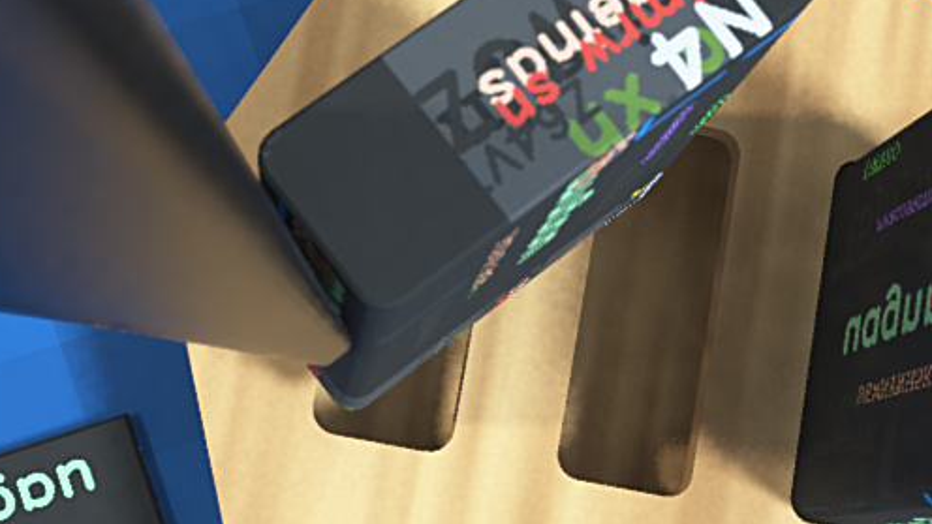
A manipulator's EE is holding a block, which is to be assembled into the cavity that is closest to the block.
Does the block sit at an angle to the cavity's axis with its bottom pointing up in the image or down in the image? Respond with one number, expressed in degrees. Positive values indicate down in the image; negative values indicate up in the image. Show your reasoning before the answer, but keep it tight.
Bottom at (464, 244)
50 mm back along its center line: (542, 83)
If it were straight, that would be at (559, 97)
The difference has a component of 12.6 px up in the image
At about 13.03 px/mm, that's 12.6 / 13.03 = 1.0 mm
Its upper end leans asin(1.0 / 50) = 1° that way, so its bottom points down in the image
So: +1
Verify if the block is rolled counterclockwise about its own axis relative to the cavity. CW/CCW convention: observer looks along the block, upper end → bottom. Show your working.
Across its bottom, its midline runs from (422, 190) to (507, 298)
Matched to the cavity, that would run from (396, 230) to (532, 258)
So it's rolled about 42° clockwise
So: No
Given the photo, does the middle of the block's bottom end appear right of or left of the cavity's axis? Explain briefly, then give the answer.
Bottom at (464, 244), cavity at (415, 251)
Gap along the axis ≈ 7.7 mm
Pushed straight in, it lands at (455, 259)
Its miss has a component of 40.4 px right
Scale that way ≈ 8.84 px/mm
Offset = 40.4 / 8.84 = 4.6 mm
So: Right
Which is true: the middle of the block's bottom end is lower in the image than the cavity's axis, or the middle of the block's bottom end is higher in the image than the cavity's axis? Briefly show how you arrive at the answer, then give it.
Bottom at (464, 244), cavity at (415, 251)
Gap along the axis ≈ 7.7 mm
Pushed straight in, it lands at (455, 259)
Its miss has a component of 6.3 px down in the image
Scale that way ≈ 8.7 px/mm
Offset = 6.3 / 8.7 = 0.7 mm
So: Lower
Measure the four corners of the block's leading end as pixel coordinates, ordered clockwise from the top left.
(260, 308), (574, 79), (657, 184), (348, 420)
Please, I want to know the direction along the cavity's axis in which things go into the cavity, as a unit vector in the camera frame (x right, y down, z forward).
[-0.17, 0.13, 0.98]
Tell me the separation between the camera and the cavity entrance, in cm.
16.4 cm
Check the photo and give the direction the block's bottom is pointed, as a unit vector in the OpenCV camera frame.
[-0.15, 0.15, 0.98]
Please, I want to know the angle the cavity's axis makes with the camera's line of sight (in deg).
14°
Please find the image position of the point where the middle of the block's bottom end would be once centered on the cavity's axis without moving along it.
(422, 236)
